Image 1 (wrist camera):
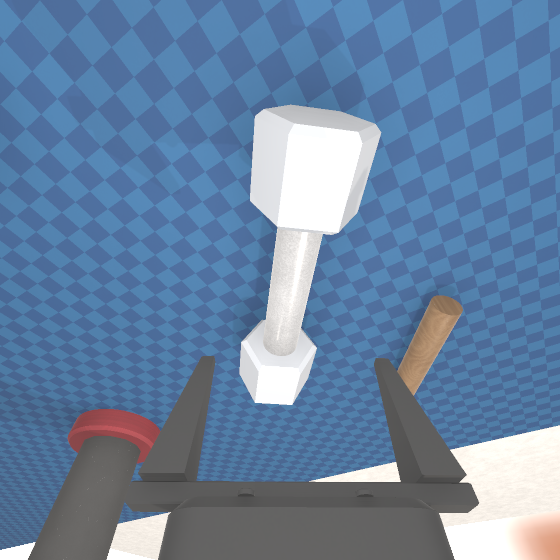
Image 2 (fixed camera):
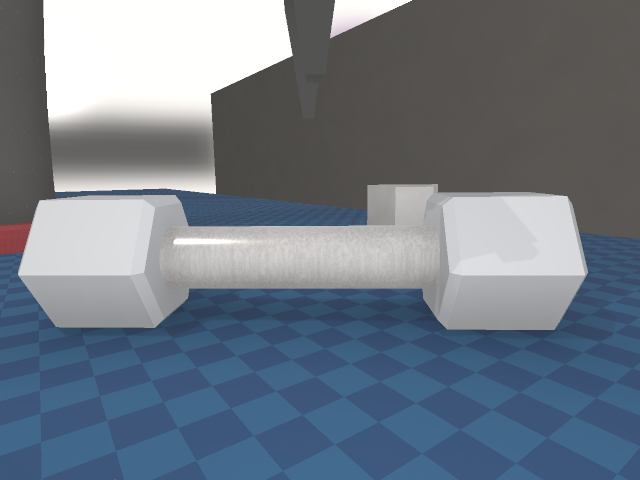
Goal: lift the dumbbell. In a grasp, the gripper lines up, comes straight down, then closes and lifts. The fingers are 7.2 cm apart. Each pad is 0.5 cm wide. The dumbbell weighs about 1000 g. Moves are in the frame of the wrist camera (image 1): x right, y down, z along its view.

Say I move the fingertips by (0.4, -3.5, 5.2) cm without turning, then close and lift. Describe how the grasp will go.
It's held firmly, and lifts cleanly.

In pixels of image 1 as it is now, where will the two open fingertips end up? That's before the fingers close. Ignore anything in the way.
(238, 279) and (354, 281)

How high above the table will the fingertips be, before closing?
1.7 cm
